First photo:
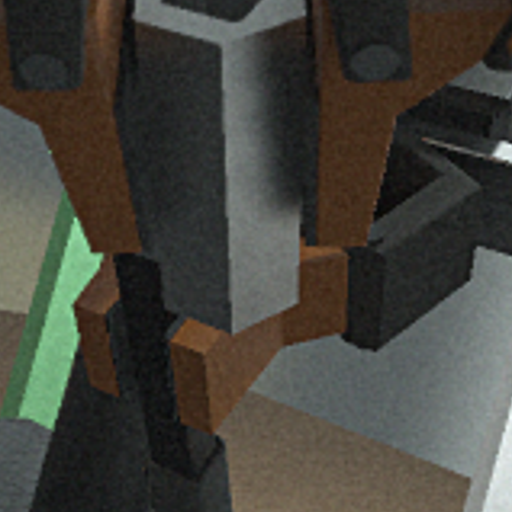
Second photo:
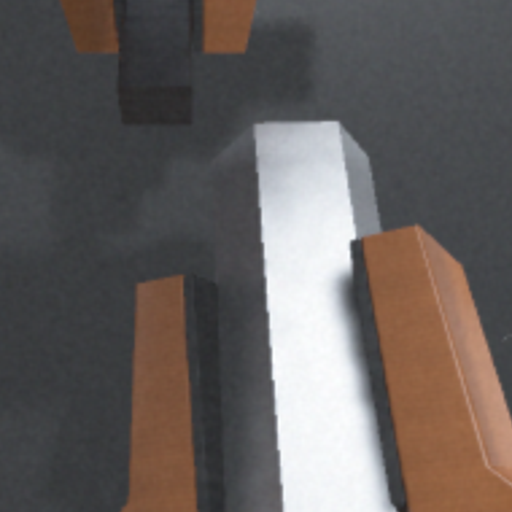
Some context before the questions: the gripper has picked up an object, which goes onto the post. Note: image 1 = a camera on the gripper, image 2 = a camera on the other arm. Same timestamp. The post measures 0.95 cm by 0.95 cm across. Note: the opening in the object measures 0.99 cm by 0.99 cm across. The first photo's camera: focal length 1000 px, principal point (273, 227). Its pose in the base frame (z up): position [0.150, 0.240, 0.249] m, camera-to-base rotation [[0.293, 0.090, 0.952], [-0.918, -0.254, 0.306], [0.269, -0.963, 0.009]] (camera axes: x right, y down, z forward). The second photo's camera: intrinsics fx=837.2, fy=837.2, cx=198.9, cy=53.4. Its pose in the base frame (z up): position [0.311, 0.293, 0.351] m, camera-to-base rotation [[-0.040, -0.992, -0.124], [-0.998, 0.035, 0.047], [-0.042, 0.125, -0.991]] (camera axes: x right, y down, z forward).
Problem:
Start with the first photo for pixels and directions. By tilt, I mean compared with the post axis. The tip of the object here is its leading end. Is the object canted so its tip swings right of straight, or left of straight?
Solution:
Left

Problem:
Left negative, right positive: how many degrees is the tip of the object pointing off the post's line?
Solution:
-2°

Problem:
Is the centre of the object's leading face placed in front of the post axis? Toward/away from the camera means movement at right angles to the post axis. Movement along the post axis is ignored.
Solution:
Yes

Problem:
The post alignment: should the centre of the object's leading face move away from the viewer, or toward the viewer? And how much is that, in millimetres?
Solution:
15.6 mm away
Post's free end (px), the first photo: (151, 233)
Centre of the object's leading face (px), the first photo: (230, 279)
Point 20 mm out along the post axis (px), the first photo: (135, 130)
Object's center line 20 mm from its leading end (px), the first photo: (226, 171)
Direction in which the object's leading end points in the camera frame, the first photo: [0.00, 0.73, 0.68]
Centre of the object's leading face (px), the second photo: (289, 157)
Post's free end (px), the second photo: (156, 106)
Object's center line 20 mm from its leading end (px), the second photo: (305, 303)
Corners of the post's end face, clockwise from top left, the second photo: (116, 85), (192, 85), (192, 125), (122, 125)
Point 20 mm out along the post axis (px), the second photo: (150, 252)
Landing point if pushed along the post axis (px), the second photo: (288, 132)
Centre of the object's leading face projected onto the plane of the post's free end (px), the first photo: (231, 298)
